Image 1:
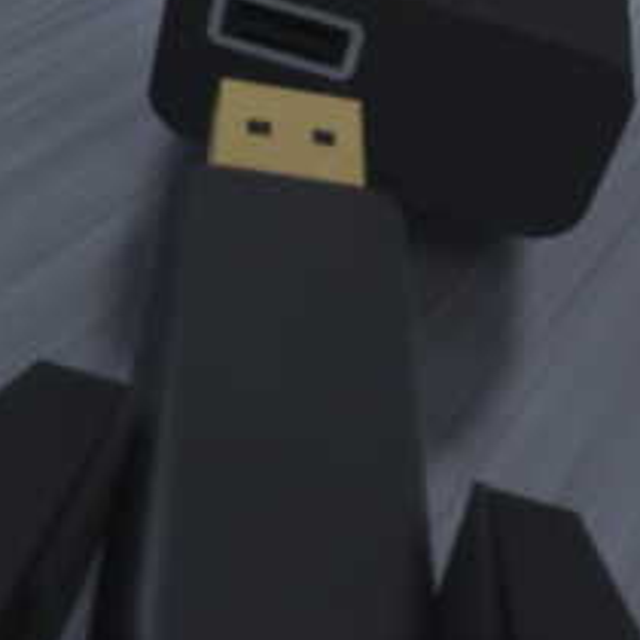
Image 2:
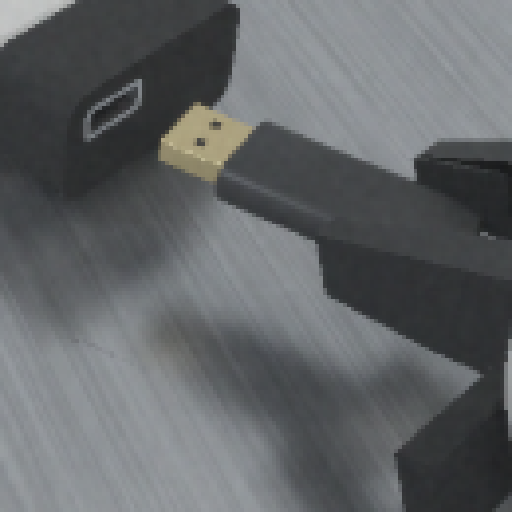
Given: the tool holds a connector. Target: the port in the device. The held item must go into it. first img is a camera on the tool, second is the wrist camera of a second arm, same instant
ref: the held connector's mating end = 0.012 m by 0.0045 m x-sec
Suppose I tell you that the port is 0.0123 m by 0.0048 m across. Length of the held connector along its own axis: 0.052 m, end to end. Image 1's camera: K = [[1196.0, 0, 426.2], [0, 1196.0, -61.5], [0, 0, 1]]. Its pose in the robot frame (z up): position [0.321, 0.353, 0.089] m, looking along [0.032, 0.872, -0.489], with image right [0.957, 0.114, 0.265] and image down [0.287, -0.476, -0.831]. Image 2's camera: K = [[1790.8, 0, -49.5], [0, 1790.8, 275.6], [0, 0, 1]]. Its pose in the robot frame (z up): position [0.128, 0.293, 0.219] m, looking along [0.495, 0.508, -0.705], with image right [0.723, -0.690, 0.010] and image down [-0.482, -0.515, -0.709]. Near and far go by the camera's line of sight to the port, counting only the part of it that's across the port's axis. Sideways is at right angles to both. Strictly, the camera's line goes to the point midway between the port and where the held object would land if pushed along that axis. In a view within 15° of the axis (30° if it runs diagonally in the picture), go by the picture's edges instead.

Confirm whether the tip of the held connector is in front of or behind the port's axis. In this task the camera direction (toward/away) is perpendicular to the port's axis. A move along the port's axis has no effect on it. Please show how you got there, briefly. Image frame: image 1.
Image 1: leading end at [287, 109], port at [285, 32]
Image 2: leading end at [177, 131], port at [113, 109]
Let g be the gap along the axis, d the offset away from image 1's camera, and s the offset to the right in image 1
s ≈ 2.6 mm
In image 1 it looks 6.0 mm out along the axis: 0.58 g + 0.81 d - 0.02 s = 6.0
In image 2 it looks 11.1 mm out along the axis: 0.87 g + 0.33 d + 0.36 s = 11.1
Solving: g = 12.1 mm, d = -1.2 mm
=> in front
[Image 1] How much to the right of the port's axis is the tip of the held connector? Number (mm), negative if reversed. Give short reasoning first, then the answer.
Leading end at [287, 109], port at [285, 32]
Gap along the axis ≈ 12.1 mm
Pushed straight in, it lands at [314, 32]
Its miss has a component of 27.6 px to the right
Scale that way ≈ 10.64 px/mm
Offset = 27.6 / 10.64 = 2.6 mm
=> 2.6
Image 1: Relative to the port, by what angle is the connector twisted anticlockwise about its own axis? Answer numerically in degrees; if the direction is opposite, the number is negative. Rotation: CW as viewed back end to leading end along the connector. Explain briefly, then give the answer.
Across its leading end, its midline runs from [217, 97] to [355, 120]
Matched to the port, that would run from [217, 97] to [355, 120]
So it's rolled about 0°
=> 0
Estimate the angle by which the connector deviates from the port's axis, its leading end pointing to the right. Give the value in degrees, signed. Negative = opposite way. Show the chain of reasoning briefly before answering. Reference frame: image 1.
Leading end at [287, 109]
30 mm back along its center line: [276, 408]
If it were straight, that would be at [185, 393]
The difference has a component of 90.6 px to the right
At about 15.72 px/mm, that's 90.6 / 15.72 = 5.8 mm
Its back end leans asin(5.8 / 30) = 11° that way, so its leading end points to the left
=> -11
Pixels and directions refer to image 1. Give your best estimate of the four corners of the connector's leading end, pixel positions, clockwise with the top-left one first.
[221, 76], [361, 100], [349, 140], [212, 118]
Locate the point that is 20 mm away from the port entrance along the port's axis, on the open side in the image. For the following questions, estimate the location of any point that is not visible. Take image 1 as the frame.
[230, 169]
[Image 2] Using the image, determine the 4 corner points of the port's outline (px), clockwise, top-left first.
[89, 114], [138, 83], [136, 104], [88, 135]
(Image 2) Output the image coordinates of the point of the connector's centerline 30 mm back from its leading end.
[337, 200]
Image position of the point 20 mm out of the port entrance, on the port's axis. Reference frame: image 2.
[201, 165]
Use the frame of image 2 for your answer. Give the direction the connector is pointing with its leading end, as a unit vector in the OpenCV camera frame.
[-0.82, -0.40, 0.41]
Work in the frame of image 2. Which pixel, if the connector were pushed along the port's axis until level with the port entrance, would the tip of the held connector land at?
[124, 98]
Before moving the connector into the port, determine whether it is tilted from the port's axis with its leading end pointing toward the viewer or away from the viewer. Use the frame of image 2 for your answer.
toward
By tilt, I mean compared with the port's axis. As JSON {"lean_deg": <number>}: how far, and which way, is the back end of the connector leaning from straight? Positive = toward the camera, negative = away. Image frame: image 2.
{"lean_deg": -7}
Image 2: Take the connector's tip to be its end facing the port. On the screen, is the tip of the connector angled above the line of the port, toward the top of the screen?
No
